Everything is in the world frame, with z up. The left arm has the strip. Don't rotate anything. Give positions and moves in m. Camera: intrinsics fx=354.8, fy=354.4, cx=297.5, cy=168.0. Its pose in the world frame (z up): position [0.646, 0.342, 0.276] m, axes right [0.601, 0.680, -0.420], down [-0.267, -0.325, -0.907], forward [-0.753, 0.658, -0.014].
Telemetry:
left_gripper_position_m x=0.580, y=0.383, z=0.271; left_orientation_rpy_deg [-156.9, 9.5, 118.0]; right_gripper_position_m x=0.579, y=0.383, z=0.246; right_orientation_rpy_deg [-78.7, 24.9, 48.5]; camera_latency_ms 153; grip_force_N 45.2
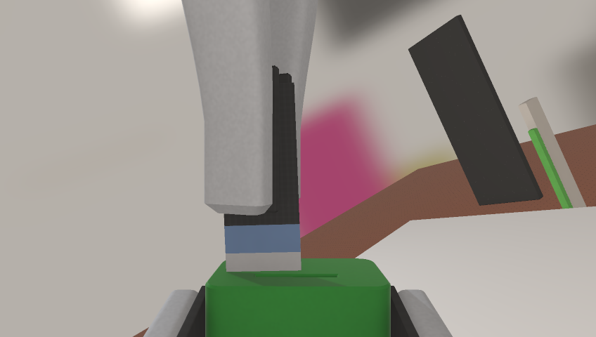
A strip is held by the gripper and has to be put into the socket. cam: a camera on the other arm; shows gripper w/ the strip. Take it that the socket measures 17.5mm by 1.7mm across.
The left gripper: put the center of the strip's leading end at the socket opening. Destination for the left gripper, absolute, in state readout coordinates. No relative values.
x=0.585, y=0.386, z=0.268
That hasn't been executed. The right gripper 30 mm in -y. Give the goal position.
x=0.579, y=0.353, z=0.246
